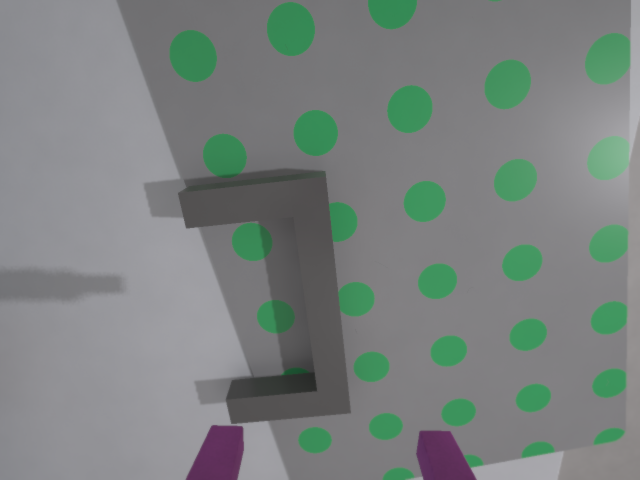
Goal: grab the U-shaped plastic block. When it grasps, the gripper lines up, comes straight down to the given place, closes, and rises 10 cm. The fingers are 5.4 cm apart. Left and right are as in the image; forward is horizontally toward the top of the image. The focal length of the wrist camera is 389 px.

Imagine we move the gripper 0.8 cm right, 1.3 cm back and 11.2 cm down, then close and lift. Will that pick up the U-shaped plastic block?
Yes
